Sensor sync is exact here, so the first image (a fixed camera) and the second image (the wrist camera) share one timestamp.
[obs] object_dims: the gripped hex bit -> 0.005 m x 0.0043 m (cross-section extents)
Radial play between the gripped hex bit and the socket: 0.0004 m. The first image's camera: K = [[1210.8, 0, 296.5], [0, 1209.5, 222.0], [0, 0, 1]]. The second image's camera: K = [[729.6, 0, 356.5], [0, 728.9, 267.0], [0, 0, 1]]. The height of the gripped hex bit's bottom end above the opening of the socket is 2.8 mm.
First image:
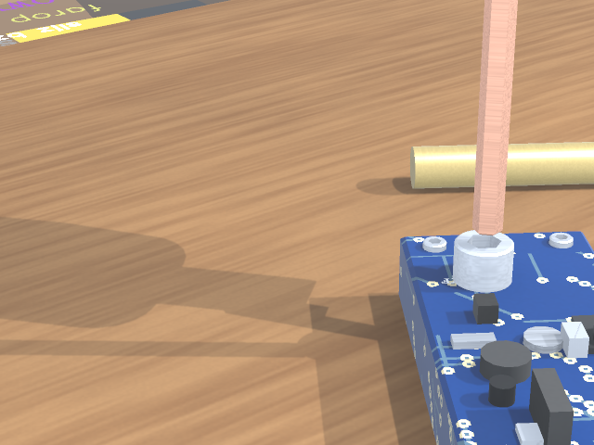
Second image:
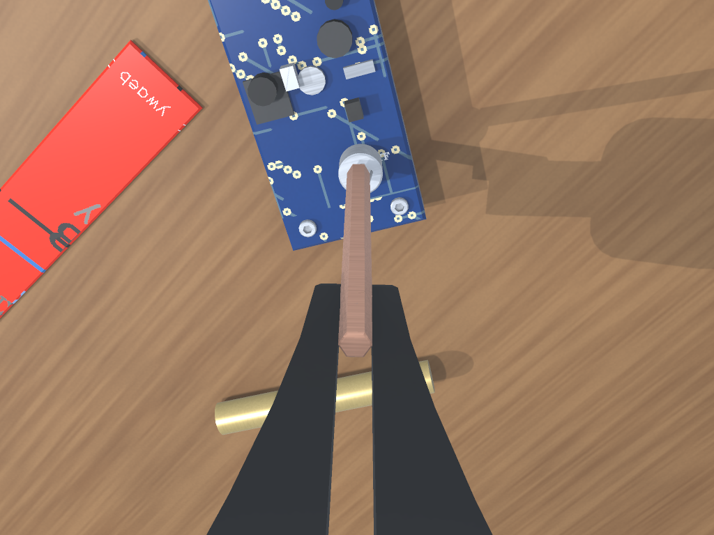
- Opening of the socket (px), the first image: (484, 241)
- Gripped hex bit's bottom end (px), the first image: (487, 230)
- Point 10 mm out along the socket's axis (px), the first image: (487, 186)
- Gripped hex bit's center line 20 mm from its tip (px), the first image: (494, 115)
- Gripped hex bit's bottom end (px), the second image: (358, 172)
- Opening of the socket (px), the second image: (360, 174)
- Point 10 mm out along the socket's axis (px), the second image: (360, 191)
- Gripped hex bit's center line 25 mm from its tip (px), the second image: (357, 221)
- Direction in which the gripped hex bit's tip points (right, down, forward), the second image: [0.01, -0.49, 0.87]
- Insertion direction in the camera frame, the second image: [0.01, -0.46, 0.89]
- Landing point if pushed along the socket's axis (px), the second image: (358, 168)
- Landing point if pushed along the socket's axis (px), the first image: (486, 245)
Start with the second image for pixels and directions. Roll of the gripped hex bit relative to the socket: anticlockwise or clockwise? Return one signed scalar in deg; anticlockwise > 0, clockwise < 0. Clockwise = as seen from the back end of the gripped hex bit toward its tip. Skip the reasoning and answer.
-16.0
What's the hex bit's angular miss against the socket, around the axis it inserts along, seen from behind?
16.0 degrees clockwise
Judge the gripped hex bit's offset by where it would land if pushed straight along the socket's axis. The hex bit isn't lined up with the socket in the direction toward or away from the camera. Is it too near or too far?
Too near
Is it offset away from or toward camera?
Toward
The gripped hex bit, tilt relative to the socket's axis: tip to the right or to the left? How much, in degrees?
0.1 degrees left
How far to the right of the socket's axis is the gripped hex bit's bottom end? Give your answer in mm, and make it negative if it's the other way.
0
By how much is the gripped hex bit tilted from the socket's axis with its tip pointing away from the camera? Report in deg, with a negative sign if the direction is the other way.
-1.5
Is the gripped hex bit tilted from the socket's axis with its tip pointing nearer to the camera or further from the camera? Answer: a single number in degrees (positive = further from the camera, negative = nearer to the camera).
-1.5
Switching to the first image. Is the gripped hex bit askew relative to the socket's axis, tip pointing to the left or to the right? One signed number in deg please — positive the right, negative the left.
0.0
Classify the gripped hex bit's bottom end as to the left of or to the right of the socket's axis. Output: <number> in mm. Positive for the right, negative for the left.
0
